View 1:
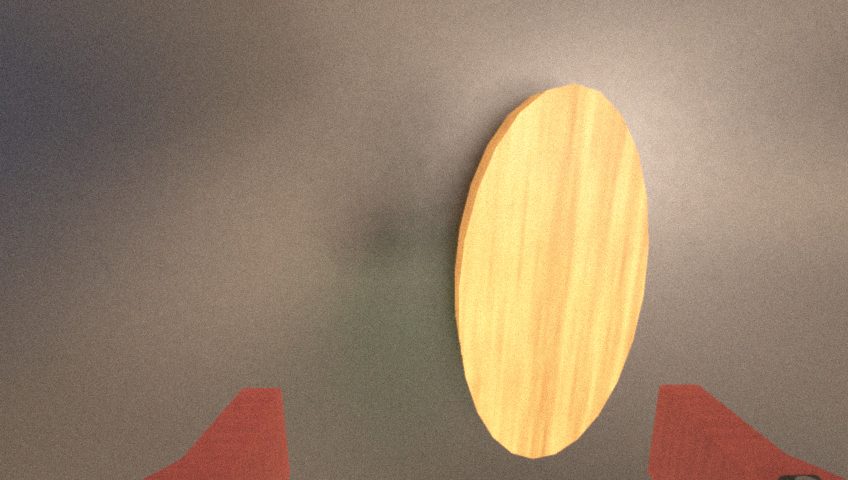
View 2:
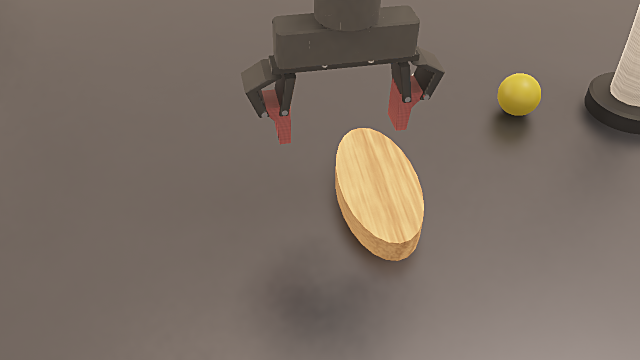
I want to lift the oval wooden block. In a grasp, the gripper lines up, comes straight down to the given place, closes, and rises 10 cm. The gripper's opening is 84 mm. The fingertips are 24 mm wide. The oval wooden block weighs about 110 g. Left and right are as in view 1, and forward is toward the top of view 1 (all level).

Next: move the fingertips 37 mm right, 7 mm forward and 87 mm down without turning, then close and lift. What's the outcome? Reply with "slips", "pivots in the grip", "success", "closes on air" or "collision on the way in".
success

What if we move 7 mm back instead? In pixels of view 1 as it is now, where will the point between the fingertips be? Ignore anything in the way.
(468, 459)

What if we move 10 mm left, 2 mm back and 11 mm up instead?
(425, 475)

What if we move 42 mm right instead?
(655, 431)
